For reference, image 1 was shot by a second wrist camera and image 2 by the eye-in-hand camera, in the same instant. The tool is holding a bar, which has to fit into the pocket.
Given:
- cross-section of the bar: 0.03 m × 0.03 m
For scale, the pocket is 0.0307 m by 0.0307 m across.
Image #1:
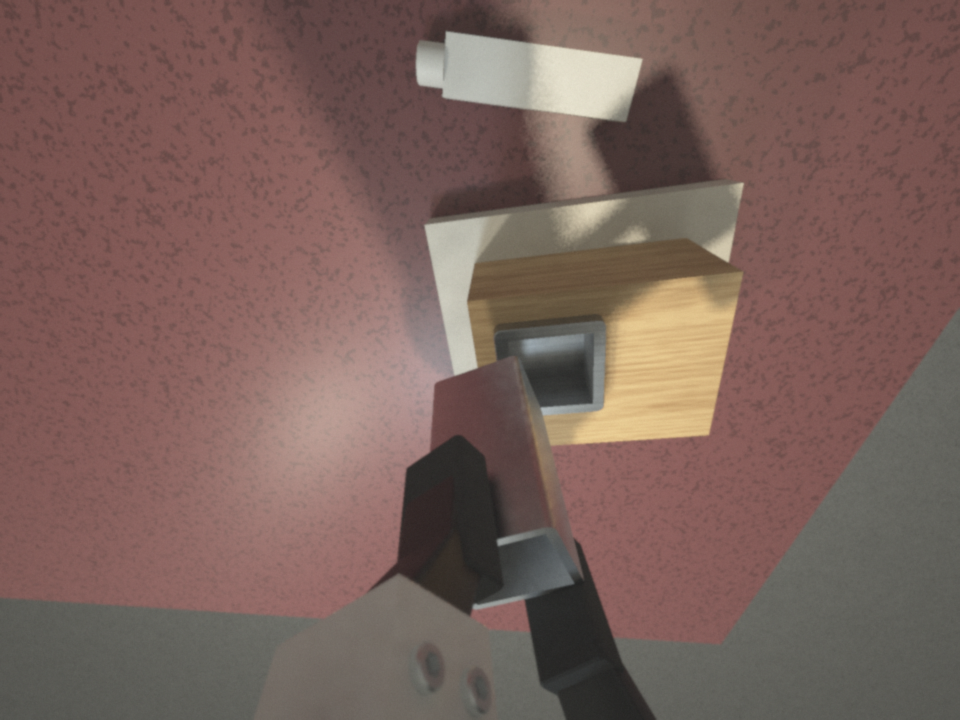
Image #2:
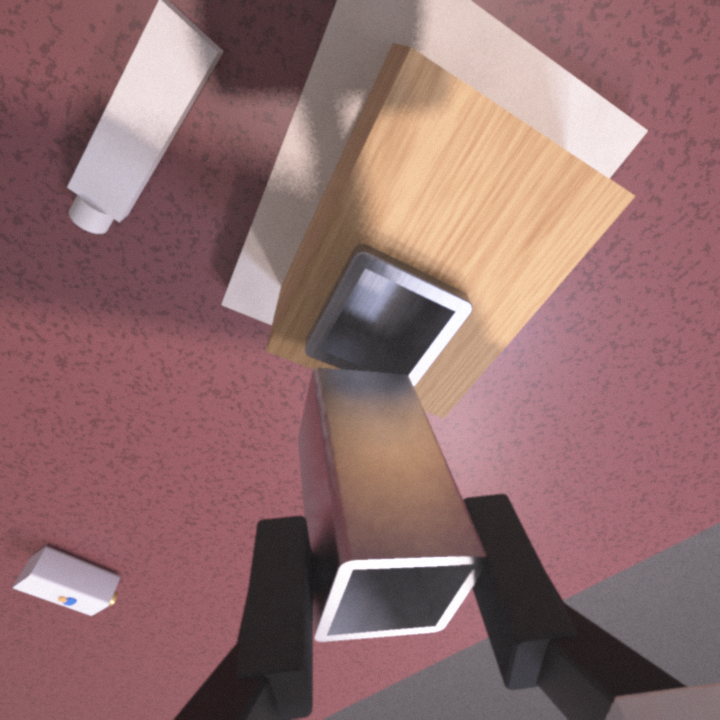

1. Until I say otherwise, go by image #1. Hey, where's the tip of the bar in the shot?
(490, 400)
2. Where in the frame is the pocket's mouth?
(551, 373)
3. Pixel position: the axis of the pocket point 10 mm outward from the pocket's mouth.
(554, 389)
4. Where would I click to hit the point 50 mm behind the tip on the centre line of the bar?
(504, 540)
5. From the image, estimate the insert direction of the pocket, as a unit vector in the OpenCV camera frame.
[0.05, -0.51, 0.86]
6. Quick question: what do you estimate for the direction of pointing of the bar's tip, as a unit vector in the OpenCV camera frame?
[-0.05, -0.60, 0.80]
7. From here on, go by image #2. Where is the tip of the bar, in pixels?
(352, 410)
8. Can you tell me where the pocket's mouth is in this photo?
(386, 331)
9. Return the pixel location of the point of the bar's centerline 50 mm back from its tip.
(390, 564)
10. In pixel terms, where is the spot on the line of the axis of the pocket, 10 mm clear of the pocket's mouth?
(389, 350)
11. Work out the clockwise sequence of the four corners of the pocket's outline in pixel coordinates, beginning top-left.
(365, 268), (456, 311), (403, 382), (319, 349)
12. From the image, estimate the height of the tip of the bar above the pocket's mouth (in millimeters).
13.8 mm
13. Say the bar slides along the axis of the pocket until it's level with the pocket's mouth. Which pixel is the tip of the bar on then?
(352, 381)
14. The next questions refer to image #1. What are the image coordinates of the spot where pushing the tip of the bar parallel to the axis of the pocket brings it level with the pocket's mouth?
(491, 378)
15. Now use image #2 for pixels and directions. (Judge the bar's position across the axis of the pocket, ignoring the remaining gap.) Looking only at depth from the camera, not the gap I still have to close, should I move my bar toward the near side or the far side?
Toward the near side.
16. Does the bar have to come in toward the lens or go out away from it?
in
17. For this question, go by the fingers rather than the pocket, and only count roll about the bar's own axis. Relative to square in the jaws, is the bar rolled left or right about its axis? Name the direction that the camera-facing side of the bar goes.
Right
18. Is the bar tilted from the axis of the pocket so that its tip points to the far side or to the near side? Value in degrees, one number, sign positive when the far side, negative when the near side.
0.4
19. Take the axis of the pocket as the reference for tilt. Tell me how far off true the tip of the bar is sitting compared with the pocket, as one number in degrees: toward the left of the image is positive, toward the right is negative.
8.3°
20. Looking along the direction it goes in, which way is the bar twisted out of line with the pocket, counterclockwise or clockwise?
It's twisted 14.1° counterclockwise out of line.
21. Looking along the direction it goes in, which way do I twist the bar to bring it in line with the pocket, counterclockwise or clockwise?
Twist it 14.1° clockwise.
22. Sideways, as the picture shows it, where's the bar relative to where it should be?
Too far left
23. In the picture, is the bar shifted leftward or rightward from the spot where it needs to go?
It's shifted leftward.
